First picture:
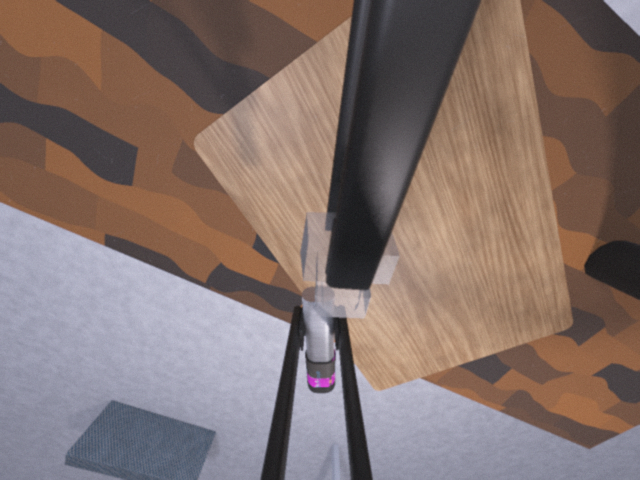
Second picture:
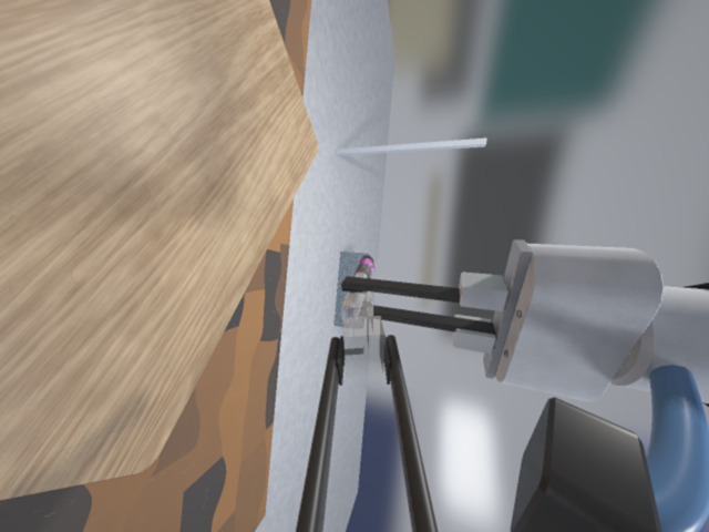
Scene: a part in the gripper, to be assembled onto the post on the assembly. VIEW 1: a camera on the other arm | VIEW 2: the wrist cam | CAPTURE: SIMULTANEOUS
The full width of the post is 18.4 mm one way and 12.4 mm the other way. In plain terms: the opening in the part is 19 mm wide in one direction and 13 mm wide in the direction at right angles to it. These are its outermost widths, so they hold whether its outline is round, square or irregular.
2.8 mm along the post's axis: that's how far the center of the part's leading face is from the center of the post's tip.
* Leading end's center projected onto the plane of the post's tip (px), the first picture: [339, 304]
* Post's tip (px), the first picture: [318, 293]

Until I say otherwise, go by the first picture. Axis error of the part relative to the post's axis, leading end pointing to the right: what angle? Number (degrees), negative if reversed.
-1

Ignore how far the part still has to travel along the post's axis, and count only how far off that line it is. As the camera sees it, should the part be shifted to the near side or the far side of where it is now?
the far side

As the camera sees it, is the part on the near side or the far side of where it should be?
the near side
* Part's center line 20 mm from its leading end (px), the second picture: [360, 324]
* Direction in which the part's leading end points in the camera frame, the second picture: [-0.06, -0.44, 0.89]
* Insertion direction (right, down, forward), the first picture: [0.02, 0.89, 0.46]
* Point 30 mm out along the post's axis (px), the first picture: [316, 246]
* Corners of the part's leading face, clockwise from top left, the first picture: [317, 285], [361, 286], [365, 318], [315, 316]
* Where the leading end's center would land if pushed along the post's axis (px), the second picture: [358, 303]
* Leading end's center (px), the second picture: [357, 306]
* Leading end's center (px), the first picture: [340, 300]

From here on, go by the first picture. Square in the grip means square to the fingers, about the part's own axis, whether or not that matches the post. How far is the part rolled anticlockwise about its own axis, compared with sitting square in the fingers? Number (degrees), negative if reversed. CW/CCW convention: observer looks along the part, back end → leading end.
-2
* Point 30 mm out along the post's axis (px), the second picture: [338, 344]

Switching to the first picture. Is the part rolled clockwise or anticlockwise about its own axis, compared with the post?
Clockwise

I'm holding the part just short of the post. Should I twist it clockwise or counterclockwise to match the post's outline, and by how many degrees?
Counterclockwise, 3 degrees.

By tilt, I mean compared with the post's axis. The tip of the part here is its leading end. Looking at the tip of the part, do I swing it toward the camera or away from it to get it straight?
Toward
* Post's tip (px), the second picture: [349, 314]
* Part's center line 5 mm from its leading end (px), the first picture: [340, 295]

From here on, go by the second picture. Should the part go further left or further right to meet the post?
left

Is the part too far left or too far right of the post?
right
